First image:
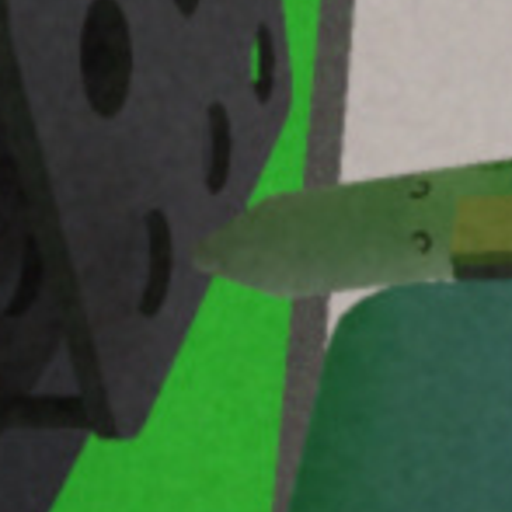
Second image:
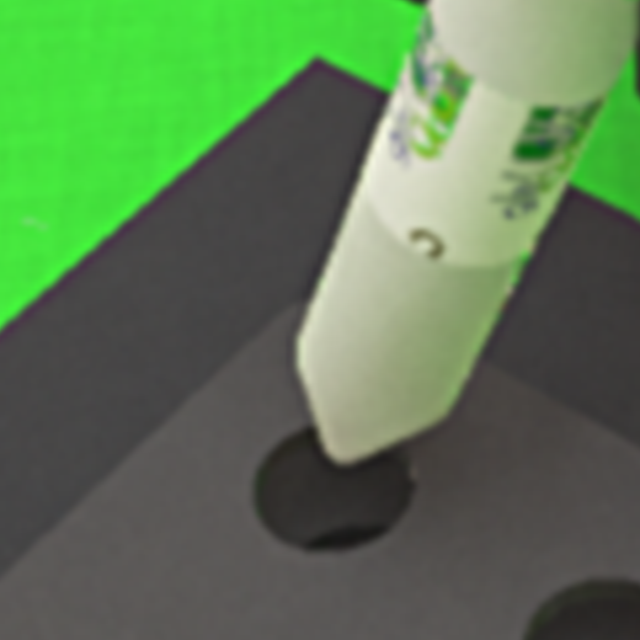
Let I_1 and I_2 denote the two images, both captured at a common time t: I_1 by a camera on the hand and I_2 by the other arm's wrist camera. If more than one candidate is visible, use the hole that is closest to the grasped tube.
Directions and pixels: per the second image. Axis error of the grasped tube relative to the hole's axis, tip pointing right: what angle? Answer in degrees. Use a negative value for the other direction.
-20
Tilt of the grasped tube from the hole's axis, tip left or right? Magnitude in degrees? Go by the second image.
20 degrees left
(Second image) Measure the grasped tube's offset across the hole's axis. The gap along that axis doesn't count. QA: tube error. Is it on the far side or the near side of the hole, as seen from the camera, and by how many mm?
Near side, 1.0 mm
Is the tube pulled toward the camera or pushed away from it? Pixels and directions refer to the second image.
pulled
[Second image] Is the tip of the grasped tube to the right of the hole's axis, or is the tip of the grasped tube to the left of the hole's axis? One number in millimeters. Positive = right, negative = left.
1.9
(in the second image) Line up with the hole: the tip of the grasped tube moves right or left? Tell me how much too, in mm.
1.9 mm left
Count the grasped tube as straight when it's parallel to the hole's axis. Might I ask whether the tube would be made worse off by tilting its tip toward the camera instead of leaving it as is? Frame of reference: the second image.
No
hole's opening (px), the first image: (152, 263)
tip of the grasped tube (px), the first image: (199, 256)
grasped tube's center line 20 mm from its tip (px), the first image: (312, 241)
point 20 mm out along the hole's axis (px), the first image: (283, 265)
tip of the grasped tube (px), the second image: (343, 445)
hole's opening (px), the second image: (334, 485)
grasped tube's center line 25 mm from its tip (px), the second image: (408, 299)
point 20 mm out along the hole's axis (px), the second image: (307, 367)
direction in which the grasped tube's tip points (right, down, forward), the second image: [-0.36, 0.55, 0.75]
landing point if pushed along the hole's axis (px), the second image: (352, 488)
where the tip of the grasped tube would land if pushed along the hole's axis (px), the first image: (148, 256)
